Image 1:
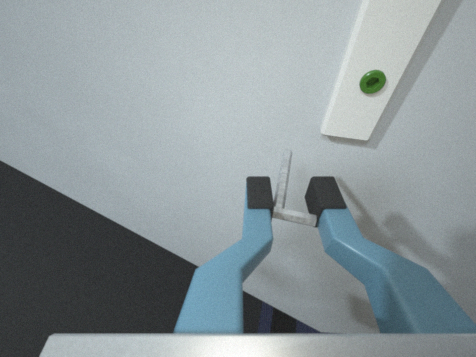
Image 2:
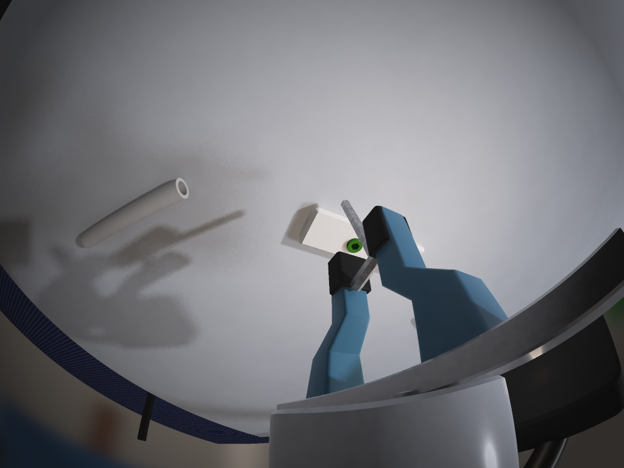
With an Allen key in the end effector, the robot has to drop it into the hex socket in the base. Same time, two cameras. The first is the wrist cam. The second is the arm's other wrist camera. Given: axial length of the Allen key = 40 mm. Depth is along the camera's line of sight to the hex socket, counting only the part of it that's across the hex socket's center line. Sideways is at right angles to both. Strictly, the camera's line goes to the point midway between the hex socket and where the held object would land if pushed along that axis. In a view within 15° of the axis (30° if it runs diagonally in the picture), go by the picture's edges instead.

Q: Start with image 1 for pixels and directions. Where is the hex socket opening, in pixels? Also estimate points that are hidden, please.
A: (372, 83)

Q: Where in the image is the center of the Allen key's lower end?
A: (287, 151)

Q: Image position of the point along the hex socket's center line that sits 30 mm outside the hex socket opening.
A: (387, 121)

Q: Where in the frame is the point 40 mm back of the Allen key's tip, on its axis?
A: (276, 217)

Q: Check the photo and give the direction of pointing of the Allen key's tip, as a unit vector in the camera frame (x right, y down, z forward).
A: [0.26, -0.67, 0.70]

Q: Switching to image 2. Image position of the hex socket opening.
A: (355, 246)

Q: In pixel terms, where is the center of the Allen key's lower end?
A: (345, 203)

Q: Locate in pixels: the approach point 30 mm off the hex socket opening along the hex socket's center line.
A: (368, 281)

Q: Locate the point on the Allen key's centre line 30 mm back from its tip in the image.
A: (367, 243)

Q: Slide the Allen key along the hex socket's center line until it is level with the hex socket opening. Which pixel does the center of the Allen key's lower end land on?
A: (337, 186)

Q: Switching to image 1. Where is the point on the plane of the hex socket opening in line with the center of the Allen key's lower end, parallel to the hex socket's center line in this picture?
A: (291, 128)

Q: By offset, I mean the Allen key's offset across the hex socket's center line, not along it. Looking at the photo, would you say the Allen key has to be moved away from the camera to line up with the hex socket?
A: No

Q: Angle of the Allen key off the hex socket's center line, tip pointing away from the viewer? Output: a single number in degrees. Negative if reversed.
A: 3

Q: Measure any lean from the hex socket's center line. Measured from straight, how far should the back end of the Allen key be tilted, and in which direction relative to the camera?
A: 3°, away from the camera
